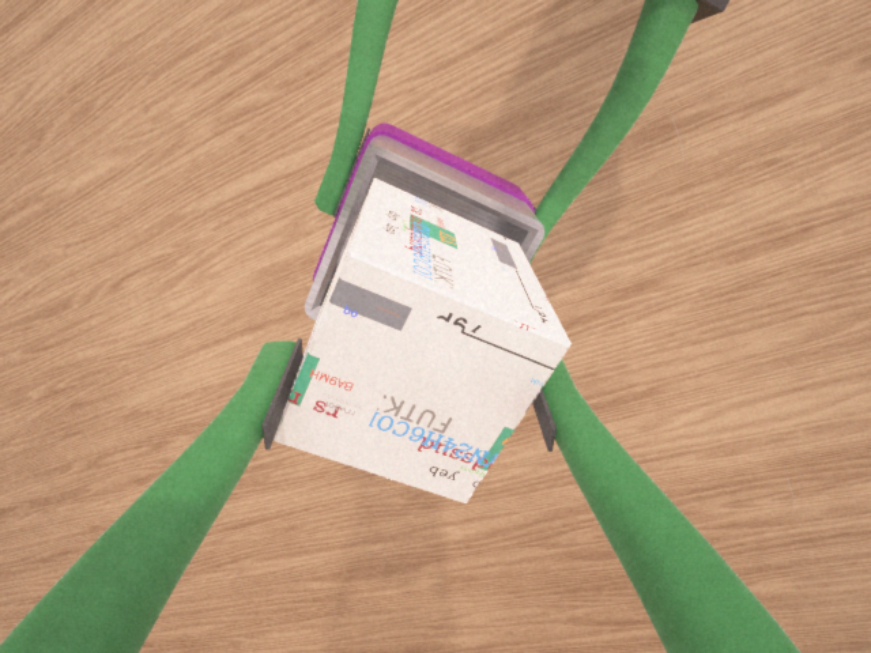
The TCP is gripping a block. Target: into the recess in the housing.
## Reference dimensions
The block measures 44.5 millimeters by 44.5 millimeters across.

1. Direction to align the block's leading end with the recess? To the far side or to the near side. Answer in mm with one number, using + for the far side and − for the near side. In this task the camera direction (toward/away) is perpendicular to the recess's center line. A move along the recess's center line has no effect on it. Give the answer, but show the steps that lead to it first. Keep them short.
Leading end at (416, 278), recess at (421, 271)
Gap along the axis ≈ 15.2 mm
Pushed straight in, it lands at (416, 260)
Its miss has a component of 11.0 px to the near side
Scale that way ≈ 2.92 px/mm
Offset = 11.0 / 2.92 = 3.8 mm
Final answer: +3.8
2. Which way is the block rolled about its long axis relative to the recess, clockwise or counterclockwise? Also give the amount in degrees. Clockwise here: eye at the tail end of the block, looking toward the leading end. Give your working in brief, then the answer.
Across its leading end, its midline runs from (347, 249) to (480, 305)
Matched to the recess, that would run from (347, 249) to (480, 305)
So it's rolled about 0°
Final answer: 0°
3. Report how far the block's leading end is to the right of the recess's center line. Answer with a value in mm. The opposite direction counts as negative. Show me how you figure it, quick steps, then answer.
Leading end at (416, 278), recess at (421, 271)
Gap along the axis ≈ 15.2 mm
Pushed straight in, it lands at (416, 260)
Its miss has a component of 5.1 px left
Scale that way ≈ 3.1 px/mm
Offset = 5.1 / 3.1 = 1.6 mm
Final answer: -1.6
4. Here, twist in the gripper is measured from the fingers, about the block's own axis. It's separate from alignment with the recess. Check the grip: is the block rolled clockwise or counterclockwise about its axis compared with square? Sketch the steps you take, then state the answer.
Across its leading end, its midline runs from (347, 249) to (480, 305)
Square in the fingers, that would run from (342, 277) to (488, 280)
So it's rolled about 23° clockwise
Final answer: Clockwise
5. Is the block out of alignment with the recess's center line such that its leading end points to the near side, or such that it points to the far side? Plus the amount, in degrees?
0°
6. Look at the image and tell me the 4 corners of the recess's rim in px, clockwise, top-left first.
(377, 162), (530, 233), (457, 362), (318, 308)
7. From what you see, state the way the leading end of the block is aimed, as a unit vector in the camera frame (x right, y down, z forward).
[-0.03, -0.46, 0.89]
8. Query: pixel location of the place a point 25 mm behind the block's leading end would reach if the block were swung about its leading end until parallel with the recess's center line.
(416, 315)
